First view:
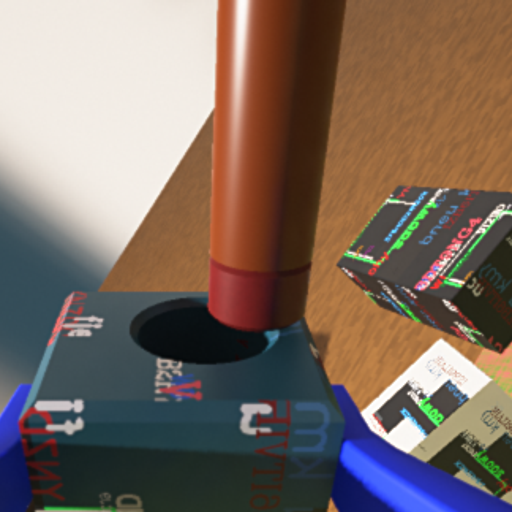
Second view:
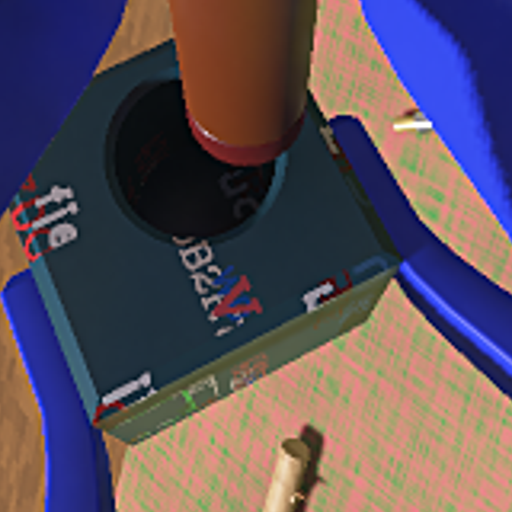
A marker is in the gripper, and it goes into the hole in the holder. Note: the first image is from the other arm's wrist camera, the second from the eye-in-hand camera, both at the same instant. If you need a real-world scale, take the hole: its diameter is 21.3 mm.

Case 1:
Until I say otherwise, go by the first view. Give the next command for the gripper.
Shift the marker 8.2 mm left and 2.5 mm towards the camera. Then push it straight in.

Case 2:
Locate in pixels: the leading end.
(256, 313)

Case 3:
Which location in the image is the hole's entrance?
(203, 327)

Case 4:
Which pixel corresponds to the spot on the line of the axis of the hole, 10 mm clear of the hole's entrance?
(205, 266)

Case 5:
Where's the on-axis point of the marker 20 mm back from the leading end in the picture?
(266, 181)

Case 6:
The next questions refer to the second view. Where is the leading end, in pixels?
(246, 108)

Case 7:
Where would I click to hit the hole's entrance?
(194, 152)

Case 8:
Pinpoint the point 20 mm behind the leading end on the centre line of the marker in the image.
(244, 55)

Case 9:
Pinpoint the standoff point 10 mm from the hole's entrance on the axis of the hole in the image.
(191, 130)

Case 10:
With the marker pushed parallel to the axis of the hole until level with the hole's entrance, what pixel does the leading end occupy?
(246, 111)

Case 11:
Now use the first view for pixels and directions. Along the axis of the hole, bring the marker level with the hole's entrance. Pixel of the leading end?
(255, 322)

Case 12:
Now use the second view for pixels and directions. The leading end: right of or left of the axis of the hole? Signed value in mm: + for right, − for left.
7.1
